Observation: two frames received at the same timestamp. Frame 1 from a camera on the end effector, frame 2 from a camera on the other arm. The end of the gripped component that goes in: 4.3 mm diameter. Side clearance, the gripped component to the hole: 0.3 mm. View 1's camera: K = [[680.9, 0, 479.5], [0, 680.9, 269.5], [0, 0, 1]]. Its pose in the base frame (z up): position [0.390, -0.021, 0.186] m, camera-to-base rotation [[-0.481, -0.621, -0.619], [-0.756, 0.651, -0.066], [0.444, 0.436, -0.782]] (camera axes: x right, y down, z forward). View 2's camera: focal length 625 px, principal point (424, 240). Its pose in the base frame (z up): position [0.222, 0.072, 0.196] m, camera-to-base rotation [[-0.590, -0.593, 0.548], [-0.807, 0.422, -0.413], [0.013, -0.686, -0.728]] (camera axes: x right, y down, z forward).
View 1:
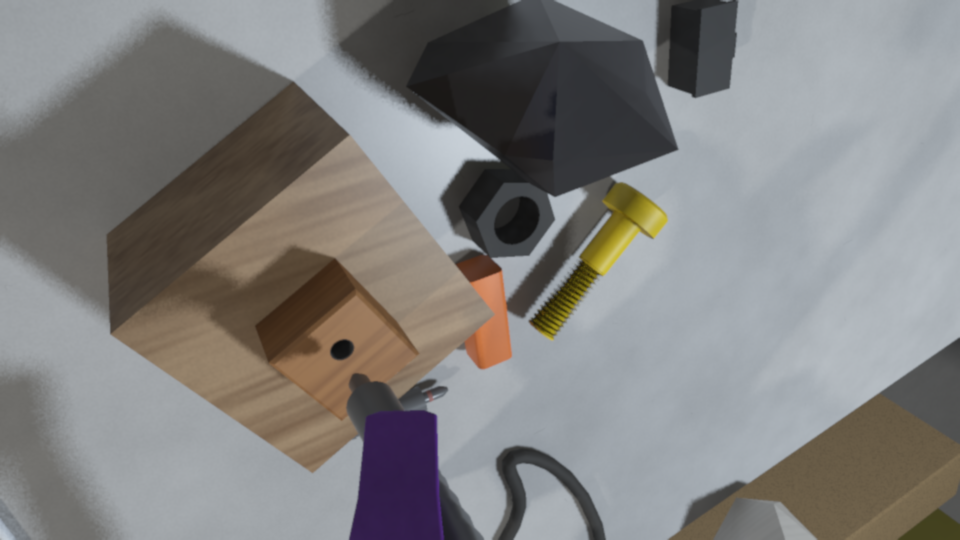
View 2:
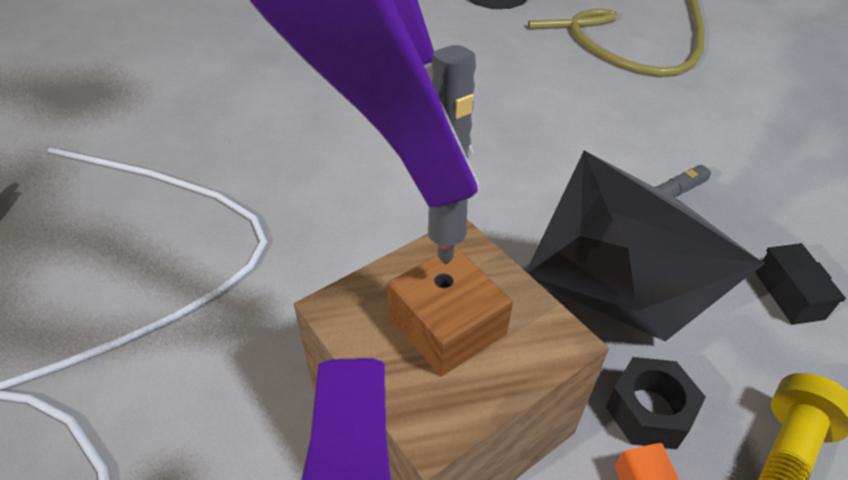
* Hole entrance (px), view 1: (342, 349)

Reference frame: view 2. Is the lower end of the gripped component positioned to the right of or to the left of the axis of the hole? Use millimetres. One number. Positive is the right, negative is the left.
0.2
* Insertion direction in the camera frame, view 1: [-0.44, -0.44, 0.78]
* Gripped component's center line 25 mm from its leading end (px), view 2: (448, 184)
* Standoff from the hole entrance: 8.8 mm
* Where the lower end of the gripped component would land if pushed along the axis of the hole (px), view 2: (444, 283)
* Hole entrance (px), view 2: (443, 280)

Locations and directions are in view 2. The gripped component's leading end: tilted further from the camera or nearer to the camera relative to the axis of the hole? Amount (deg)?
4° nearer

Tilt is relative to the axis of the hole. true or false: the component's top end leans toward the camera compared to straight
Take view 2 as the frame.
false
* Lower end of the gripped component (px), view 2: (445, 262)
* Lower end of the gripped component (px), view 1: (355, 376)
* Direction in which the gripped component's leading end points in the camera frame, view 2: [-0.01, 0.74, 0.68]
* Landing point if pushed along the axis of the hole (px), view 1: (342, 353)
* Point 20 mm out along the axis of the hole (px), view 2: (446, 228)
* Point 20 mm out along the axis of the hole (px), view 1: (372, 405)

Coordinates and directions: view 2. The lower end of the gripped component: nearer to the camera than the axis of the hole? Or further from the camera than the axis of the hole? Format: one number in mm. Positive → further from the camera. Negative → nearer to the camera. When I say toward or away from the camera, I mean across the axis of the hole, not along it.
-1.0
